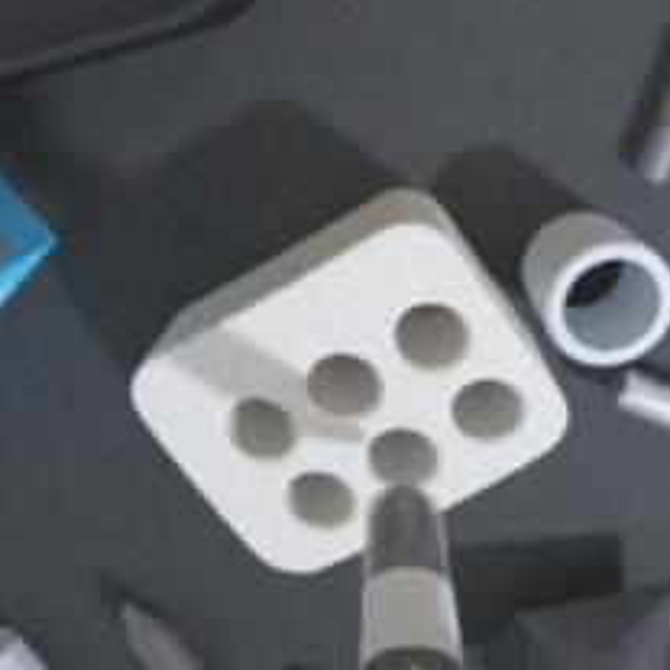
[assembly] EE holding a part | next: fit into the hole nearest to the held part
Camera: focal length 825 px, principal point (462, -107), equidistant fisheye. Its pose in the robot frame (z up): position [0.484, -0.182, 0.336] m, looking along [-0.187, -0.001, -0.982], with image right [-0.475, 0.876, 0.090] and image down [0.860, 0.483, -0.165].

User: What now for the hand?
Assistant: It's lined up and straight, so guide it straight in.

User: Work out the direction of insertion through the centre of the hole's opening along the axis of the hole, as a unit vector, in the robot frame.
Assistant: [0.00, 0.00, -1.00]

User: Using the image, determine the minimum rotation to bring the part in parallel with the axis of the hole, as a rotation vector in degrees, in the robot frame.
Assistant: [0, 0, 0]

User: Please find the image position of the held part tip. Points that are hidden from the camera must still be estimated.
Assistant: (401, 482)

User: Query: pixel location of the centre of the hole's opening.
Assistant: (400, 460)

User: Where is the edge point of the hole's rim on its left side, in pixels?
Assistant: (364, 460)

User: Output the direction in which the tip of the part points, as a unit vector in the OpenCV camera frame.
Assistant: [-0.09, 0.16, 0.98]

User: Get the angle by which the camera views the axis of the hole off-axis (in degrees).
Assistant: 30

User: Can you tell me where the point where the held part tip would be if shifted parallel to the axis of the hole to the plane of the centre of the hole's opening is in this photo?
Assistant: (400, 458)

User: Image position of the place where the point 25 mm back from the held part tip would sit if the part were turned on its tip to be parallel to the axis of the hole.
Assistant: (405, 555)

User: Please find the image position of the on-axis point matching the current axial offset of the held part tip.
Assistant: (401, 483)
